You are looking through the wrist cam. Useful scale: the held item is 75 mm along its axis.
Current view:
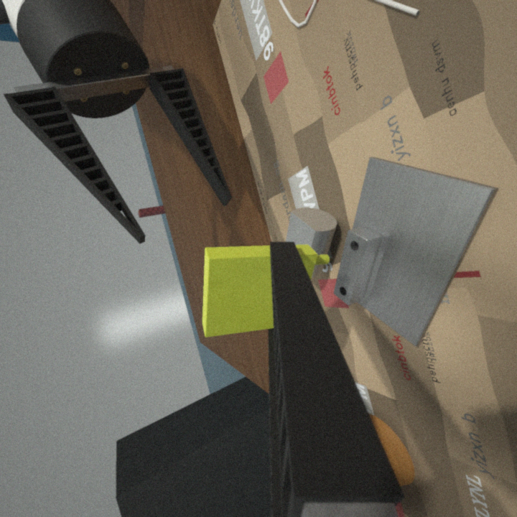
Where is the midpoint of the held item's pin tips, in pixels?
(320, 284)

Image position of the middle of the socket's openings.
(348, 269)

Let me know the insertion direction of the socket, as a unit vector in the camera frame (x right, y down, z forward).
[0.86, -0.24, 0.46]

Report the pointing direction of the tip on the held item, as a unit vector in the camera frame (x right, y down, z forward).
[0.95, -0.04, 0.32]

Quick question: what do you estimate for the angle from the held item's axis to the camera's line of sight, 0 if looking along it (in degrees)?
59 deg

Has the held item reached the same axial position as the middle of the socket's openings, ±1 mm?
No

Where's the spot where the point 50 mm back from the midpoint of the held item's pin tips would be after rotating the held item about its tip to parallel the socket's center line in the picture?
(254, 309)

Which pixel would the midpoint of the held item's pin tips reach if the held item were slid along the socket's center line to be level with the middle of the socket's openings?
(352, 272)

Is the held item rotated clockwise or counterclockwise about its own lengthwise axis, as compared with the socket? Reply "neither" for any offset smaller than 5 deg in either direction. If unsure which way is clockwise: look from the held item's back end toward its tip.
neither

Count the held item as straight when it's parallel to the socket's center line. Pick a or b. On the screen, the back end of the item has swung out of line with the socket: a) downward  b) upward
b

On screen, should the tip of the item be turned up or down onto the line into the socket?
up

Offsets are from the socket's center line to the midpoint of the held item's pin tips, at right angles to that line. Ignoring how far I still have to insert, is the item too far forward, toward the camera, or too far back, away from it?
It's too far forward.

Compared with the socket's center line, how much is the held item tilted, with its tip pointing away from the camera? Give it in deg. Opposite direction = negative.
-6

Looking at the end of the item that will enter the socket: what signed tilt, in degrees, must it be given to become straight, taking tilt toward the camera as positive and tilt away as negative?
-6°

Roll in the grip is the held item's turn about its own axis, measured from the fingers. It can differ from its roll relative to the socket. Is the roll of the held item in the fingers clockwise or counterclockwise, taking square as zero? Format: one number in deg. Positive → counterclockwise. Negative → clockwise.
1

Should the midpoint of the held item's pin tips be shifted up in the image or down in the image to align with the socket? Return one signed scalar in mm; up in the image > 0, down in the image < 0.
2.9
